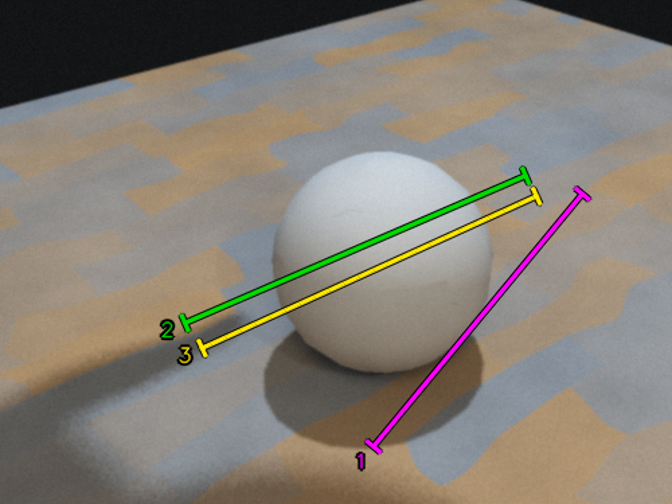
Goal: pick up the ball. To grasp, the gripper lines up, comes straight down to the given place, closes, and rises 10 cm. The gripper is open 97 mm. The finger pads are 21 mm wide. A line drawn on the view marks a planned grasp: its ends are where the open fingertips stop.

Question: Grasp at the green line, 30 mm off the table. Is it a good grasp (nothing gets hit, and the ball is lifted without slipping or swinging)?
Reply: Yes
